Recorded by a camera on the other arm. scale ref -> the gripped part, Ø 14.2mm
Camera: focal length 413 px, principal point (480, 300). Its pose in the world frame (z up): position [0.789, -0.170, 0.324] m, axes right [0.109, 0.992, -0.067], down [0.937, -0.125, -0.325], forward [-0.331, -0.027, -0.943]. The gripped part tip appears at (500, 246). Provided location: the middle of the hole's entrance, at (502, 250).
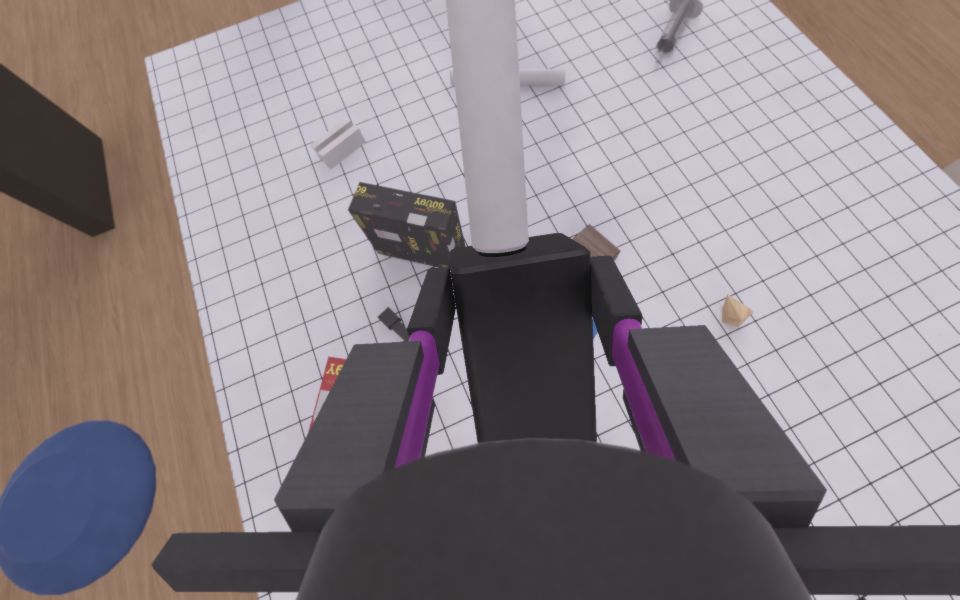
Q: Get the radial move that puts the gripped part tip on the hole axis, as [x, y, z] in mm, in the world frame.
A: [-24.1, 2.0, -29.2]

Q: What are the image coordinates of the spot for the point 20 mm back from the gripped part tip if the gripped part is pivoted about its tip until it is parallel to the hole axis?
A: (491, 162)

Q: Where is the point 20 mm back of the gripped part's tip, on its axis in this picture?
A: (493, 161)

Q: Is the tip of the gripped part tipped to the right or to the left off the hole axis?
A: left

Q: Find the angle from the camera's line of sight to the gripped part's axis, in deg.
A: 76 degrees

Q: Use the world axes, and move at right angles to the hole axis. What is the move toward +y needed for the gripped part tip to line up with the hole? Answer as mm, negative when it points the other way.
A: +2.0

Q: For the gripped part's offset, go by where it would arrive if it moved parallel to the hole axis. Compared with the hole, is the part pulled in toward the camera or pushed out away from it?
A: Pulled in

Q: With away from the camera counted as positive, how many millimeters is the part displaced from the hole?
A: -37.9 mm

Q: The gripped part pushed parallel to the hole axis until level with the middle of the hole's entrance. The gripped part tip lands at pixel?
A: (504, 285)

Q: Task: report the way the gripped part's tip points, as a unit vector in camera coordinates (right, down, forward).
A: [0.10, 0.93, 0.35]

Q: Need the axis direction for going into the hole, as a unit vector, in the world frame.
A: [0.77, 0.00, -0.64]
